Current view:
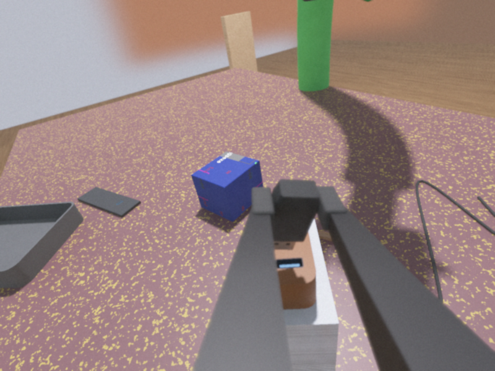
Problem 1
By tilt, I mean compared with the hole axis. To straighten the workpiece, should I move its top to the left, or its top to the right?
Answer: Top to the left

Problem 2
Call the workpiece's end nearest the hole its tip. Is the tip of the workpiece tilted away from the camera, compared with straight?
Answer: Yes

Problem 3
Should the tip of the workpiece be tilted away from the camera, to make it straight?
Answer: No

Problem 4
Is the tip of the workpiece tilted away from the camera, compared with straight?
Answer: Yes

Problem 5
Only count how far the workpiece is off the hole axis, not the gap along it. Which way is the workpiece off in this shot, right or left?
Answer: It's off to the left.

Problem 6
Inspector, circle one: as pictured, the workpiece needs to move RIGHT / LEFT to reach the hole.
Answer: Right

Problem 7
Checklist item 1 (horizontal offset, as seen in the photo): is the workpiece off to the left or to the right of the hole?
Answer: Left
